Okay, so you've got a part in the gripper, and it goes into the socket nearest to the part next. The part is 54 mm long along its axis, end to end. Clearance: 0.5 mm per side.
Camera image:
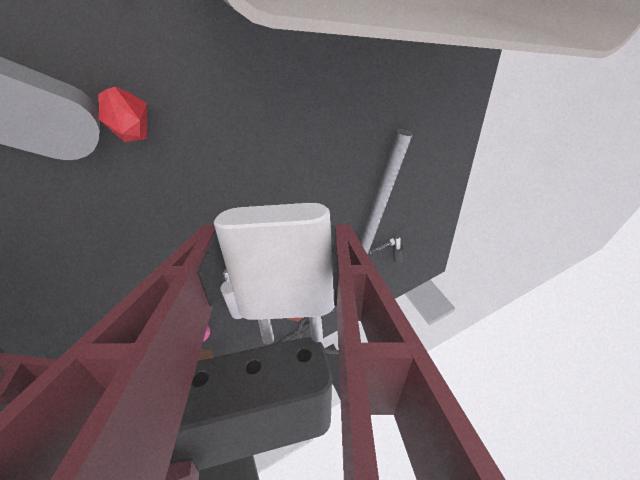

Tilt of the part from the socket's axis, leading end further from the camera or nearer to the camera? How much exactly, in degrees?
9° nearer

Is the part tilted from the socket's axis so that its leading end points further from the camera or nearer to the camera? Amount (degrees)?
9° nearer

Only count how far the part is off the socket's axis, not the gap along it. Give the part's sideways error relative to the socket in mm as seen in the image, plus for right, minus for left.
+6 mm

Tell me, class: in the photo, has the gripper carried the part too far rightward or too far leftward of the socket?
It has carried it too far rightward.

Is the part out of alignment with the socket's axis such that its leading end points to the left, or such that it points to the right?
Right

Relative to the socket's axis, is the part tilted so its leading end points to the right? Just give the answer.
Yes

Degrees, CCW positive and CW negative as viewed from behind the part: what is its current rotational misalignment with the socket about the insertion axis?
-14°

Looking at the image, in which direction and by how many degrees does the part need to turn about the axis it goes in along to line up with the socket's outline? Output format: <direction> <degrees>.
counterclockwise 14

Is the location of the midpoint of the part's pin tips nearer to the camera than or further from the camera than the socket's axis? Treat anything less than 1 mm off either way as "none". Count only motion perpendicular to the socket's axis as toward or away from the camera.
Further

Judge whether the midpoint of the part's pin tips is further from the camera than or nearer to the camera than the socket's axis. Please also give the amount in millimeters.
6 mm further
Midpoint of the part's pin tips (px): [293, 339]
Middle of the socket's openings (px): [278, 360]
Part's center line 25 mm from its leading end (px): [284, 289]
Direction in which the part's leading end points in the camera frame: [0.07, 0.86, 0.51]
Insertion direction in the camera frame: [0.01, 0.77, 0.64]
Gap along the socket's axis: 2 mm
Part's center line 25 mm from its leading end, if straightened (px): [288, 297]
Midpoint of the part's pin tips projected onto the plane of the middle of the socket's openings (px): [293, 342]
